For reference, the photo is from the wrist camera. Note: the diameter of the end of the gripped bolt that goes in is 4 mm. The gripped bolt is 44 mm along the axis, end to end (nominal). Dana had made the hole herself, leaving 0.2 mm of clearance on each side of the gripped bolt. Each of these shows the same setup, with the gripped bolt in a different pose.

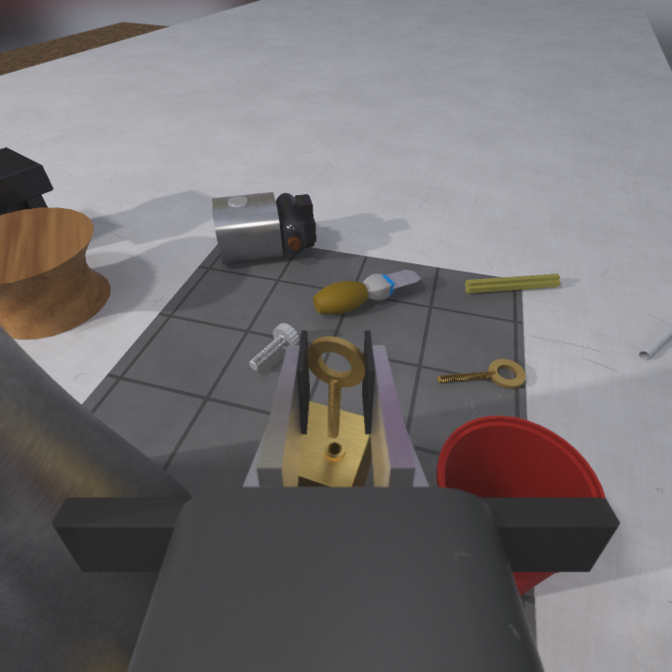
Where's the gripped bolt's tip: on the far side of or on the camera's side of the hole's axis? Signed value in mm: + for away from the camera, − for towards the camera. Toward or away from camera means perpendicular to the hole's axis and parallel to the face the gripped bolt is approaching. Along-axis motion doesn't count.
+2.4

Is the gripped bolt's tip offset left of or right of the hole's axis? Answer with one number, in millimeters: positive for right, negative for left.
-0.6

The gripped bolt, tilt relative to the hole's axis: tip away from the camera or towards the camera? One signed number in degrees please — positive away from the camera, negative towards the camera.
-2
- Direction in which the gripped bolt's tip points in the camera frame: [-0.03, 0.73, 0.68]

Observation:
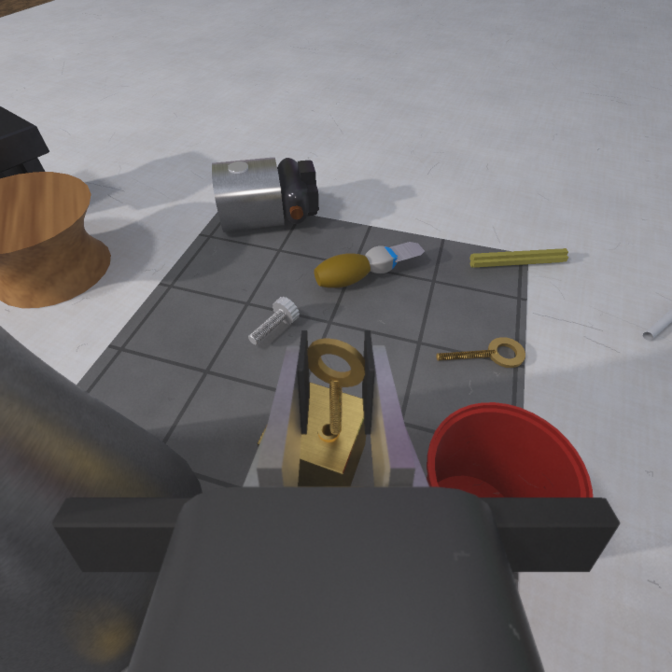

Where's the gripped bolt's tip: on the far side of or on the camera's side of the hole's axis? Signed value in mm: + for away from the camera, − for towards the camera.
-1.4

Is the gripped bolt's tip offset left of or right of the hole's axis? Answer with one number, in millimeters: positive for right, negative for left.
+2.4

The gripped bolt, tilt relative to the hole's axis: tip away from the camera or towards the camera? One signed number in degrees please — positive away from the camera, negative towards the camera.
-4
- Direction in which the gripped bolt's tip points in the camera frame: [0.00, 0.69, 0.72]

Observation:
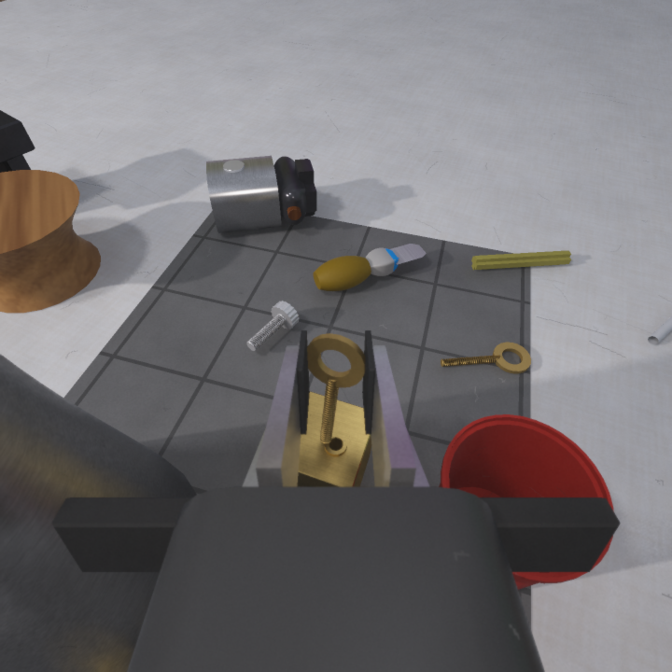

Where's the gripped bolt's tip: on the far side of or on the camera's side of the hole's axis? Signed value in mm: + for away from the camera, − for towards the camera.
+1.3

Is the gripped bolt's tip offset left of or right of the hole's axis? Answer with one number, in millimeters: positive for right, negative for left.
-3.4

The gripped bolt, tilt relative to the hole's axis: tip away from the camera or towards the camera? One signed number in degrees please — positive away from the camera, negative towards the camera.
-12
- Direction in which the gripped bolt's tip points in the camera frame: [-0.09, 0.78, 0.62]

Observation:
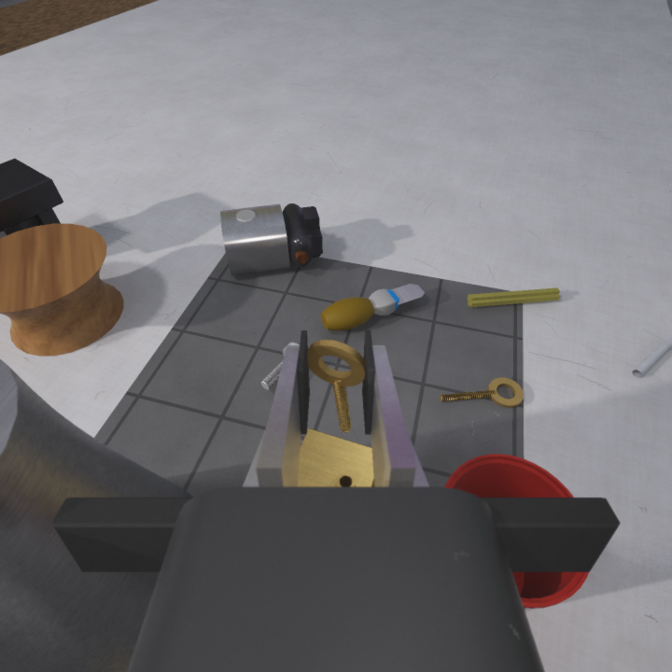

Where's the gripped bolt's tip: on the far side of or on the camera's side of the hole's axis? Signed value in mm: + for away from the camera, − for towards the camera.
+8.4

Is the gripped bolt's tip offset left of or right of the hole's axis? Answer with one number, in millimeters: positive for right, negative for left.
-0.8

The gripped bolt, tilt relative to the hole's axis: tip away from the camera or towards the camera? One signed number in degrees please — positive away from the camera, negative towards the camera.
-1
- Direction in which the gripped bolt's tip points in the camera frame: [0.09, 0.67, 0.74]

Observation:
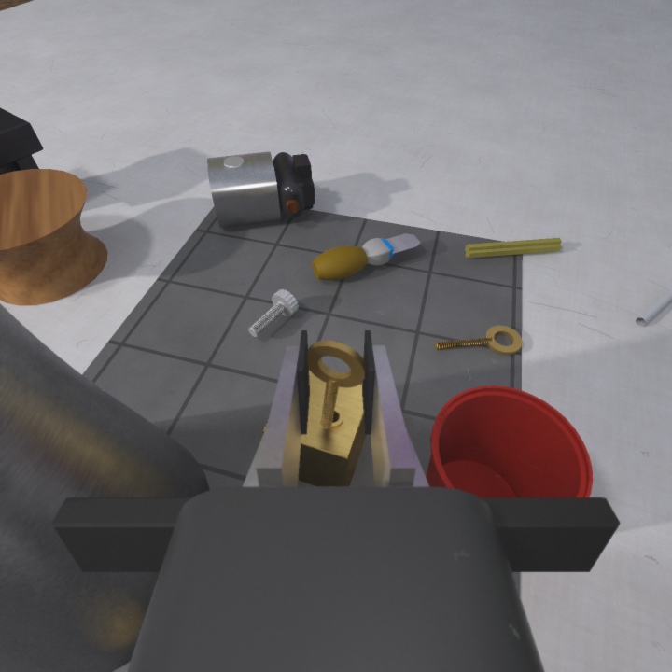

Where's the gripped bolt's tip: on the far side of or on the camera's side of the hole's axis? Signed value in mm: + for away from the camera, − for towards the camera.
-3.7

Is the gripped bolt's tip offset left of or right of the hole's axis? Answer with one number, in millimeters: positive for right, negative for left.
-2.4

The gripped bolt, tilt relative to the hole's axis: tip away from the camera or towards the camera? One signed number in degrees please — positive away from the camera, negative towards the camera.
0
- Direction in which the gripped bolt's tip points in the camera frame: [-0.10, 0.63, 0.77]

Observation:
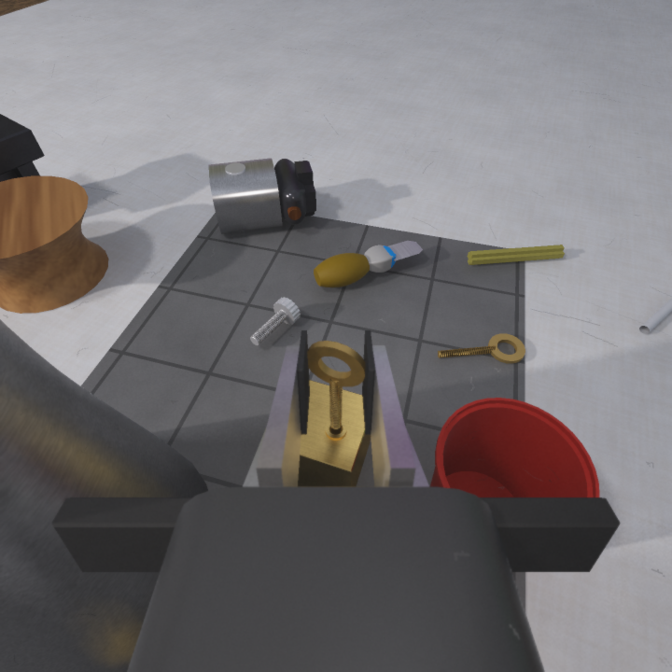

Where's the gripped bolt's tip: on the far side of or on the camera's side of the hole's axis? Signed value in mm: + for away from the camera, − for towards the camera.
0.0

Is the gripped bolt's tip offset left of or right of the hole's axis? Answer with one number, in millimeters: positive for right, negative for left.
0.0

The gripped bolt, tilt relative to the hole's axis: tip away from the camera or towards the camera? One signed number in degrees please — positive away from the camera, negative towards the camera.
0
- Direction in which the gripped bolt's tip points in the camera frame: [0.00, 0.64, 0.77]
